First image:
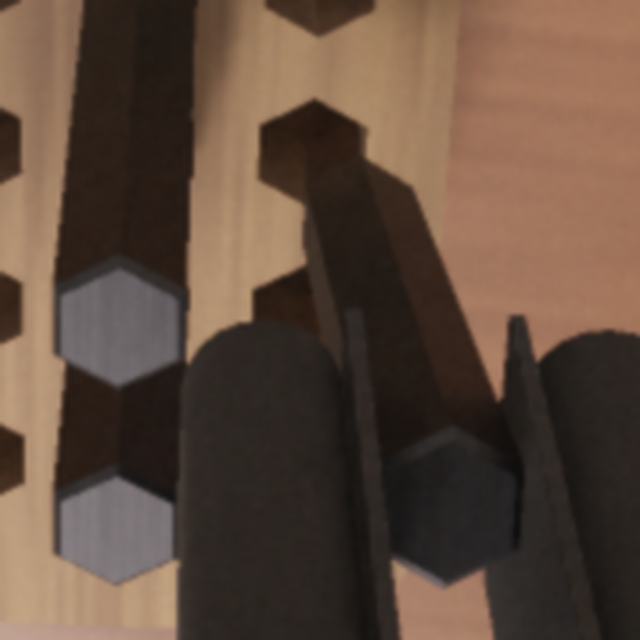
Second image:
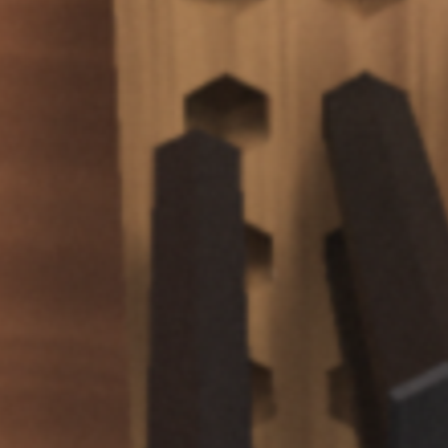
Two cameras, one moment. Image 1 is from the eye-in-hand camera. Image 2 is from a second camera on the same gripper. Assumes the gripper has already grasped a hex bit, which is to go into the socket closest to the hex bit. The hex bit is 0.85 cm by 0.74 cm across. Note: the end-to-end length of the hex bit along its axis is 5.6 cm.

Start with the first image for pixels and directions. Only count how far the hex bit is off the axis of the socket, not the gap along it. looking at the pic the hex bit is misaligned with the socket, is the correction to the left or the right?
to the left

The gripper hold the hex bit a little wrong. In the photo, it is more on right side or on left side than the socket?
Right side

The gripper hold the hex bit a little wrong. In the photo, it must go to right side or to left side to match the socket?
Left side

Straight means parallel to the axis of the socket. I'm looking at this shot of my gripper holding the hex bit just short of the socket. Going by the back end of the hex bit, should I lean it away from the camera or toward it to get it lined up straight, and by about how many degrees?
Away from the camera, 14°

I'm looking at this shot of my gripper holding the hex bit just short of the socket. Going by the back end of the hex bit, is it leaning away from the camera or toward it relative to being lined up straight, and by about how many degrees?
Toward the camera, 14°

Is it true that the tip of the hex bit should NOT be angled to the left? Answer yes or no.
yes
